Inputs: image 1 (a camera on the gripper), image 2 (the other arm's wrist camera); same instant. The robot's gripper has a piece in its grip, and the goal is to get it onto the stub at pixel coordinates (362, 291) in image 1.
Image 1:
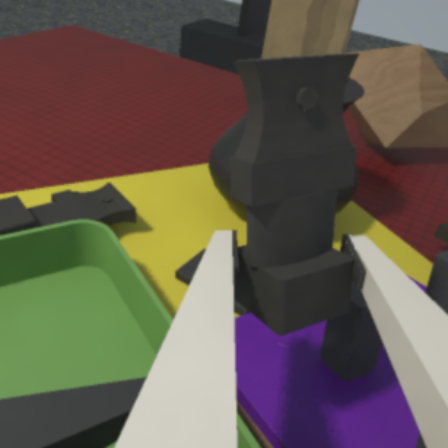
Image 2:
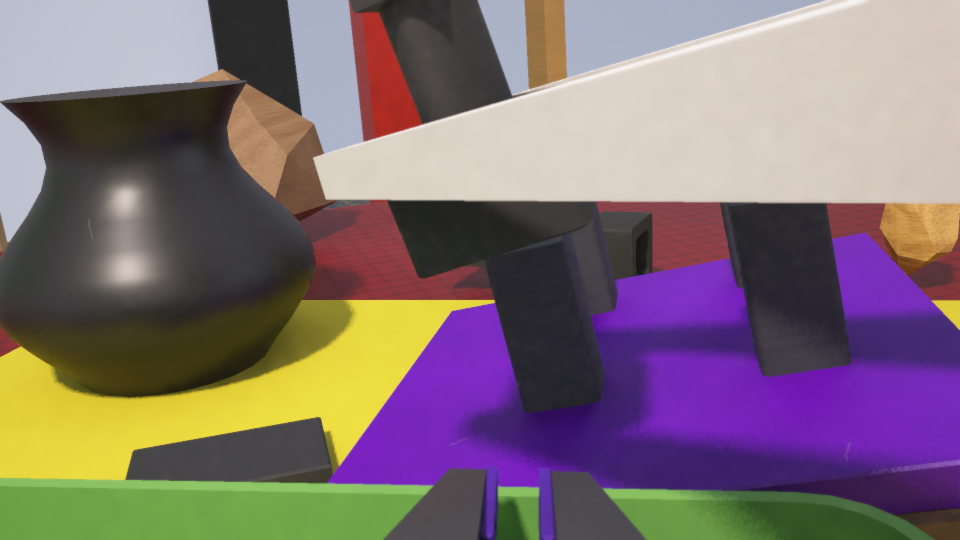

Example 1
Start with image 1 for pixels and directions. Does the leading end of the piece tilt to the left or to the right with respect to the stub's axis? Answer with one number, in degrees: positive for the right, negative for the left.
5

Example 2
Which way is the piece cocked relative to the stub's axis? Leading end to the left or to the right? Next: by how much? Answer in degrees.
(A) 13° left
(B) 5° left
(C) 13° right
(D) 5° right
D

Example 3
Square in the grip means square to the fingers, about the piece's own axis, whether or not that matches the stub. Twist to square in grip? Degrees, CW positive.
+30°

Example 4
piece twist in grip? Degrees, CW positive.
-30°

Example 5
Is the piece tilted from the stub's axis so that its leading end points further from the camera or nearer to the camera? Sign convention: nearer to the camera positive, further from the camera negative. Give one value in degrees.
4

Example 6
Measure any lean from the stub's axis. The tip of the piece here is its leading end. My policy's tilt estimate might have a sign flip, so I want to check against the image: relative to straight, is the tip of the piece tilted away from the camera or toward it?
The tip is tilted toward the camera.

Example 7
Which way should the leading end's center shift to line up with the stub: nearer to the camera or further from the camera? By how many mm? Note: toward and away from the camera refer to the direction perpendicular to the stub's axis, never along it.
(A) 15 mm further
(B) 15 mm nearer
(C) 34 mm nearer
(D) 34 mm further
D
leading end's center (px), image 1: (289, 304)
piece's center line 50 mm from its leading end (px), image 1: (294, 147)
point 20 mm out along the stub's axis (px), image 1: (372, 244)
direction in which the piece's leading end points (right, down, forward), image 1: [0.05, 0.92, 0.39]
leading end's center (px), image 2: (515, 231)
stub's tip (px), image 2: (526, 240)
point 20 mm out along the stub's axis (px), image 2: (503, 146)
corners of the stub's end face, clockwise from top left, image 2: (496, 238), (570, 222), (561, 242), (480, 258)
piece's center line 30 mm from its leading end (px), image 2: (446, 46)
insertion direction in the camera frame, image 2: [0.25, 0.94, 0.23]
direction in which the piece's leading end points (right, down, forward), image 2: [0.36, 0.91, 0.22]
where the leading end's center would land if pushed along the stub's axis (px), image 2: (531, 293)
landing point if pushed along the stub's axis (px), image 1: (286, 331)

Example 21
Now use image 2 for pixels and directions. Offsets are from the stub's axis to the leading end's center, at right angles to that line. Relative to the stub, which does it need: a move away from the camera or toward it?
away
